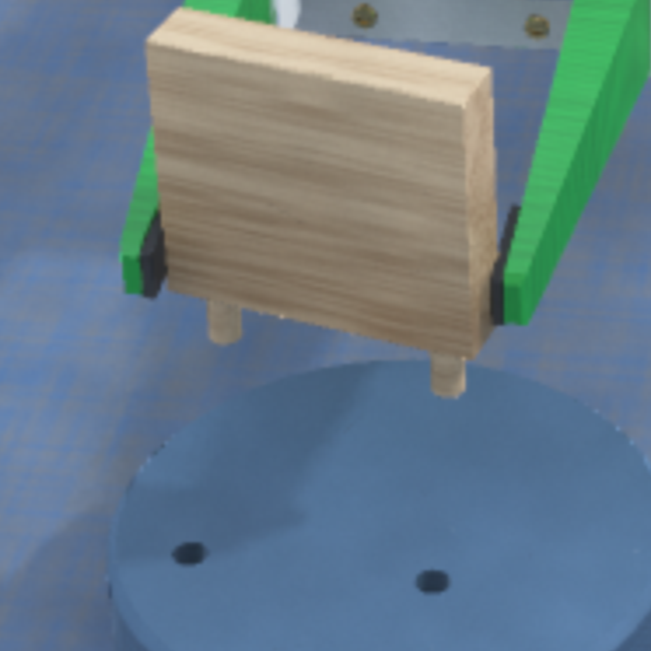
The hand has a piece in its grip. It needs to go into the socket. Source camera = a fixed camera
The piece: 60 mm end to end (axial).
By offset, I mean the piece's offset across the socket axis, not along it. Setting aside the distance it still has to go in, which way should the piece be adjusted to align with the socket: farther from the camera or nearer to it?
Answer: Nearer

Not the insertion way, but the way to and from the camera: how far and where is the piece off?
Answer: 22.3 mm too far from the camera

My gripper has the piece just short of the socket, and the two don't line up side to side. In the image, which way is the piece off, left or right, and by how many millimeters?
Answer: Right, 6.1 mm

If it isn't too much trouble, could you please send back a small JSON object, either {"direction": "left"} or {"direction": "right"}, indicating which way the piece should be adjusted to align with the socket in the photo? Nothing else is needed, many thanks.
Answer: {"direction": "left"}

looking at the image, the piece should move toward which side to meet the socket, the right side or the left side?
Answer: the left side

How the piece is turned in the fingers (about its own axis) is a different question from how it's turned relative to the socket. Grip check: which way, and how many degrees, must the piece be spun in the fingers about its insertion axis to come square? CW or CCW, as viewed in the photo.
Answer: CCW 13°

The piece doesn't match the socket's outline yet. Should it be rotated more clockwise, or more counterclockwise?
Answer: It should be rotated more counterclockwise.

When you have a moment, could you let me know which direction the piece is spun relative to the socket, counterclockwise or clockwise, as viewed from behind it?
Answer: Clockwise
